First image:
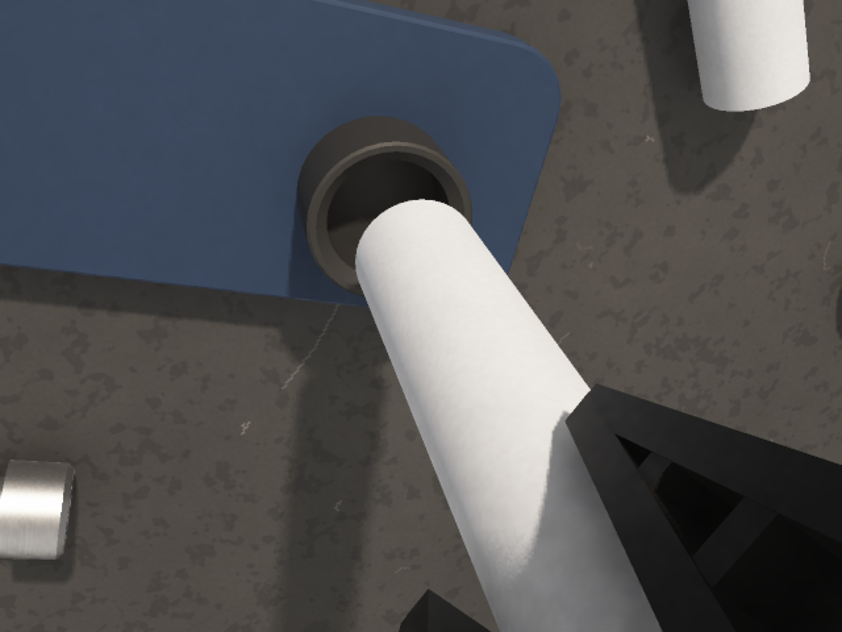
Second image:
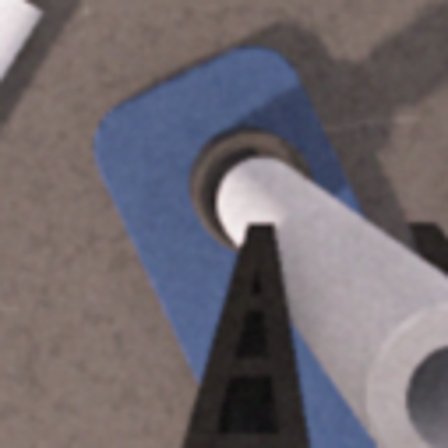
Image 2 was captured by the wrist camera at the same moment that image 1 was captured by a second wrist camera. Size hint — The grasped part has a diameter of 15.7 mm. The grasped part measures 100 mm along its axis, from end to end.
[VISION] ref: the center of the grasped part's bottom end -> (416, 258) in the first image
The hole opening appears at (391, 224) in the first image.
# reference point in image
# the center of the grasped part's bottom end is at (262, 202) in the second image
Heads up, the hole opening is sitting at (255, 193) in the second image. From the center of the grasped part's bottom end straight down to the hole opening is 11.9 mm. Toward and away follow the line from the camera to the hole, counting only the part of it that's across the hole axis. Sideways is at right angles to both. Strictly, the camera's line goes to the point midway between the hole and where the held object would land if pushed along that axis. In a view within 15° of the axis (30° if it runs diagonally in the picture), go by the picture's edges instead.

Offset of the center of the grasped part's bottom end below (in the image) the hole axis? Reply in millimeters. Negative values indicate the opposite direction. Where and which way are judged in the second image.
0
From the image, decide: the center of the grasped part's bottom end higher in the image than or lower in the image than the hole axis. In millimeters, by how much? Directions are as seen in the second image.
0 mm
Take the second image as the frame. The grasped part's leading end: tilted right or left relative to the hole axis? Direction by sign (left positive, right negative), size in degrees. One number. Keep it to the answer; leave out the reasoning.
0
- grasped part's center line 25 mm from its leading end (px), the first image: (473, 360)
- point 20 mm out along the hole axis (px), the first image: (426, 290)
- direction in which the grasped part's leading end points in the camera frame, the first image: [-0.24, -0.47, 0.85]
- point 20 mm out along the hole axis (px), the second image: (274, 211)
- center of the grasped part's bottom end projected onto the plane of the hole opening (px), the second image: (251, 191)
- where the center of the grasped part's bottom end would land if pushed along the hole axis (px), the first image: (396, 221)
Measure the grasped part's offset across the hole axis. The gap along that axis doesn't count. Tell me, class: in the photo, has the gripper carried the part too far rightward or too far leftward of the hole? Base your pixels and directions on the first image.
It has carried it too far rightward.
